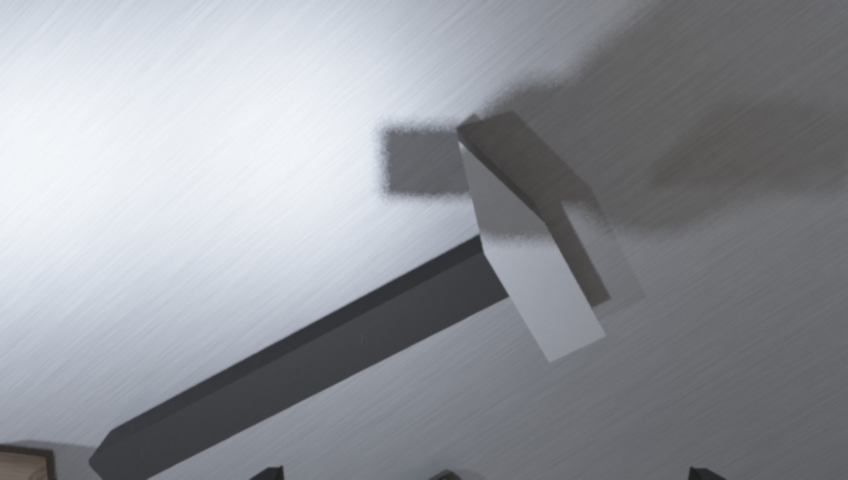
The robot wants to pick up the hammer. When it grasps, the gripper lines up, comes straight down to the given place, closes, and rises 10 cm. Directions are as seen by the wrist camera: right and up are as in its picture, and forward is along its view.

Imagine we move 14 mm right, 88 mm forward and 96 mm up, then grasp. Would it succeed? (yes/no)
no

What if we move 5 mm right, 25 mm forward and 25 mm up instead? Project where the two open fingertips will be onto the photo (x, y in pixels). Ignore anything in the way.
[324, 336] and [664, 335]

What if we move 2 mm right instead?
[294, 475] and [698, 476]

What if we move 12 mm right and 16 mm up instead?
[340, 400] and [745, 400]

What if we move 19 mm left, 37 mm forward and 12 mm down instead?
[245, 469] and [560, 469]
